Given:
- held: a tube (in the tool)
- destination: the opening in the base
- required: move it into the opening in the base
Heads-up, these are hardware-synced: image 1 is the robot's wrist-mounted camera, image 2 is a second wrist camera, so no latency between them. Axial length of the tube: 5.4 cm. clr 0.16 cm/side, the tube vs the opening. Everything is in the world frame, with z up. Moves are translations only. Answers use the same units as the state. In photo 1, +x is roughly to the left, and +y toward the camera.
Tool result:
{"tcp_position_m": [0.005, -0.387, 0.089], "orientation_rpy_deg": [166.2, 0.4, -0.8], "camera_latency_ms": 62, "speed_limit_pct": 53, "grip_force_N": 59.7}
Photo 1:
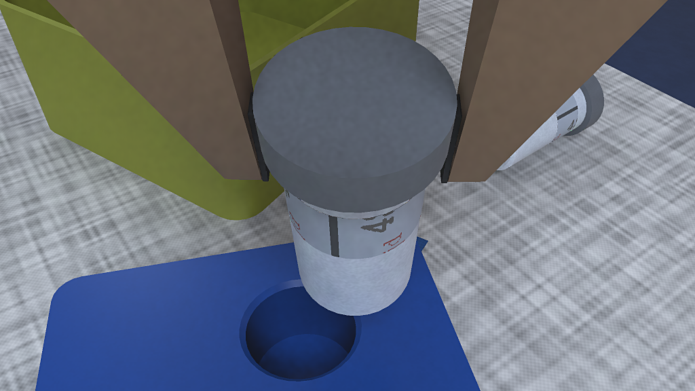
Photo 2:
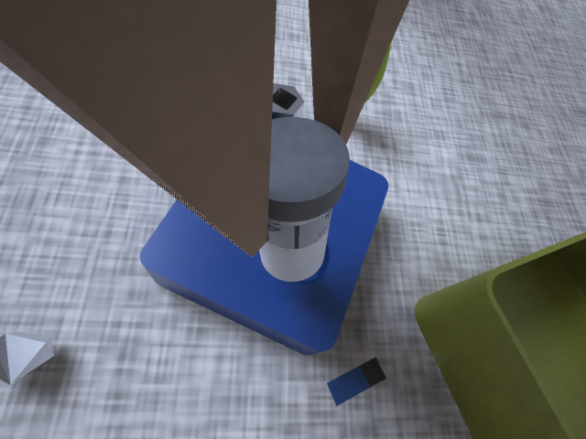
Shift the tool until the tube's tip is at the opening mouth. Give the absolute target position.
[0.019, -0.389, 0.063]
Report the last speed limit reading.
53%
